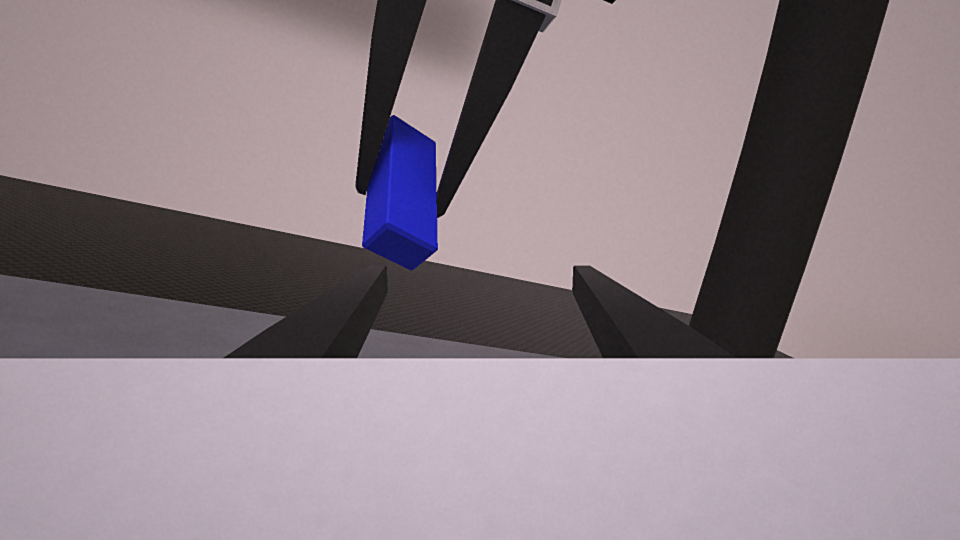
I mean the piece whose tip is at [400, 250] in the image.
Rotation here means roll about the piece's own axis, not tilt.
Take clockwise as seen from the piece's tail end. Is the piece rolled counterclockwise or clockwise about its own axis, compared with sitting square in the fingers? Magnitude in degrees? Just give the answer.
counterclockwise, 21.9°
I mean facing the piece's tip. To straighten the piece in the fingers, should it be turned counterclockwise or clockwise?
counterclockwise
